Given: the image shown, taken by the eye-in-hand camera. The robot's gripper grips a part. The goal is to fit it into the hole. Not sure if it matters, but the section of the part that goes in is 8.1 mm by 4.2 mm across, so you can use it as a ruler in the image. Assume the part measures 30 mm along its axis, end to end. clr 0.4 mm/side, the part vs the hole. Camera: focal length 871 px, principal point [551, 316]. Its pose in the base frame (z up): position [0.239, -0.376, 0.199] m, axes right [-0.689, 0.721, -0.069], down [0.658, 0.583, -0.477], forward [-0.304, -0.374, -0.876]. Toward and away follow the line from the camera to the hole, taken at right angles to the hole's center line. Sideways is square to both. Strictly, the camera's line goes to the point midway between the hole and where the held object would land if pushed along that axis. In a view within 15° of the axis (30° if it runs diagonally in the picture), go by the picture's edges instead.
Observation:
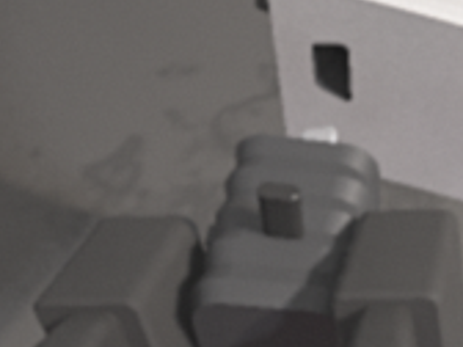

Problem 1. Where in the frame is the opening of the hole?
[331, 70]
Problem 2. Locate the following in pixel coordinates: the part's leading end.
[321, 146]
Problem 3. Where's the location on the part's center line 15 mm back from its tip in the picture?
[300, 240]
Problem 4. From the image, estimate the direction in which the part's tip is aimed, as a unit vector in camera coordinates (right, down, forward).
[0.00, -0.81, 0.59]
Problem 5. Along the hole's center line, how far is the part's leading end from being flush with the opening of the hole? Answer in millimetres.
10.1 mm
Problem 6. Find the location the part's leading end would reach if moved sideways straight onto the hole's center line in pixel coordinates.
[298, 121]
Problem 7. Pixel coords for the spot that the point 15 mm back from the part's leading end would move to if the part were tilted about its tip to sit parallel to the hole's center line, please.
[268, 235]
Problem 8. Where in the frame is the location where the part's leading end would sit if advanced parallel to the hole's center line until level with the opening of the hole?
[352, 94]
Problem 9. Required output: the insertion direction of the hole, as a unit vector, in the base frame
[-0.85, -0.51, -0.17]
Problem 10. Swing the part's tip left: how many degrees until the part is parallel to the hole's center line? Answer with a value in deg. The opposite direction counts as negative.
-12
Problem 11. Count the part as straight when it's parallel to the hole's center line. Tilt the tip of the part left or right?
Right
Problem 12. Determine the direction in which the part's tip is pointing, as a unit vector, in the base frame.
[-0.71, -0.69, -0.13]
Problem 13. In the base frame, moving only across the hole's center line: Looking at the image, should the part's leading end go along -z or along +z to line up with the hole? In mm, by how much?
3.3 mm +z
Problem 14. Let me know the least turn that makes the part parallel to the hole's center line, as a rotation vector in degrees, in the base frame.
[3, 0, -13]
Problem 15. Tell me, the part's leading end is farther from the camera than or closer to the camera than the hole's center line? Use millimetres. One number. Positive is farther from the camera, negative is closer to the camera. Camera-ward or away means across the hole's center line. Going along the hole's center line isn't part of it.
+1.6
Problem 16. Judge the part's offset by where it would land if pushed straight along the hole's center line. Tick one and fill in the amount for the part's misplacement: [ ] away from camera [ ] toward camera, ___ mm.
Away from camera, 1.6 mm
